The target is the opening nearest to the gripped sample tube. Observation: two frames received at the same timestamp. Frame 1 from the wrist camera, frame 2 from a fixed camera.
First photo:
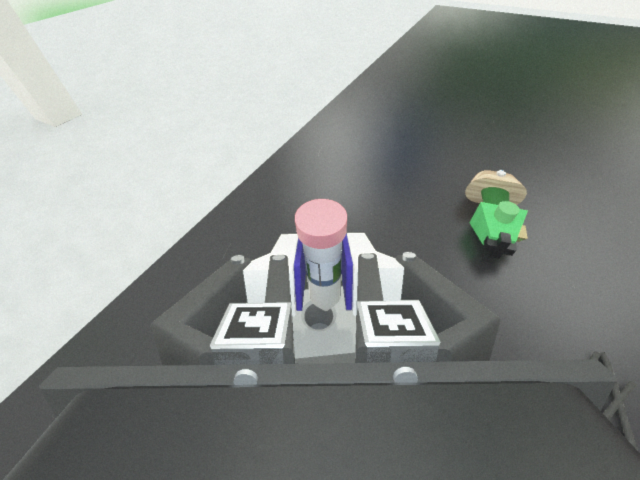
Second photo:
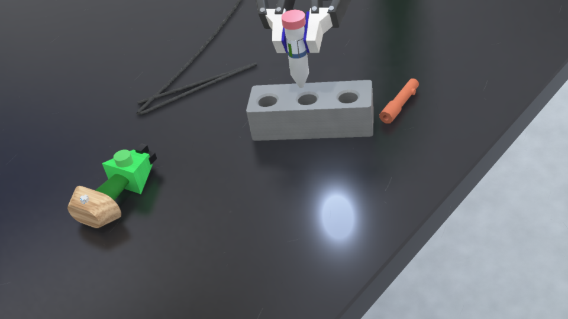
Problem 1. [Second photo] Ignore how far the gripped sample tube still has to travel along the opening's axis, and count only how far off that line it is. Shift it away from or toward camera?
Toward

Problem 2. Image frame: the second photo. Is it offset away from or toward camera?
Away

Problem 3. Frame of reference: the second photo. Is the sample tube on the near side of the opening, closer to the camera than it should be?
No

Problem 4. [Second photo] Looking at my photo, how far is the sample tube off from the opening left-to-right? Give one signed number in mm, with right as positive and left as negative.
-3.9 mm
